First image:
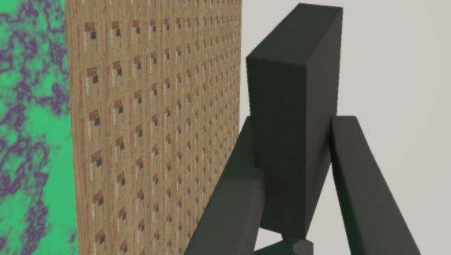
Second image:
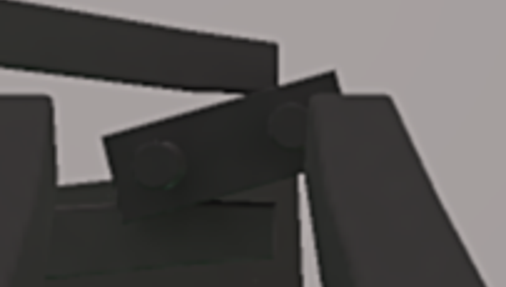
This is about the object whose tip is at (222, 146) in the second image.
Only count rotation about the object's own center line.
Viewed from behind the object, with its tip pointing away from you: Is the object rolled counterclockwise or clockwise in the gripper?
clockwise
